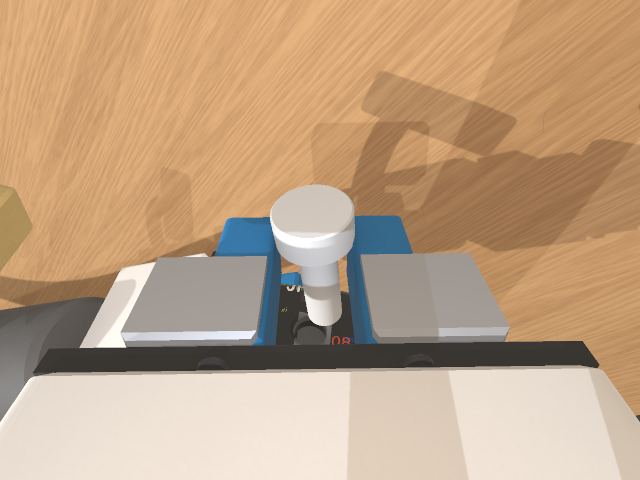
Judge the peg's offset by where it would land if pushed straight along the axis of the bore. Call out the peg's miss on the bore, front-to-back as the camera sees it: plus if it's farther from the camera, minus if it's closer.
+2 mm

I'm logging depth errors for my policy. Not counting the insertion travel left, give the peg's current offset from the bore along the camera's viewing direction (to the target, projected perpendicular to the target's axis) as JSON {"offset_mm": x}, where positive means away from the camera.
{"offset_mm": 2}

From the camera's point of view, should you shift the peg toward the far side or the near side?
The near side

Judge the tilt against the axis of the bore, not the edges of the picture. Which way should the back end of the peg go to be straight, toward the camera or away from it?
Toward the camera, by 5°.

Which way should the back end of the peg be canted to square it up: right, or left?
It should be canted right.

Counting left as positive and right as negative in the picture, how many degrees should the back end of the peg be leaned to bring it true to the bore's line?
-8°

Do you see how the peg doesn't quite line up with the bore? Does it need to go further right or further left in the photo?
It needs to go further left.
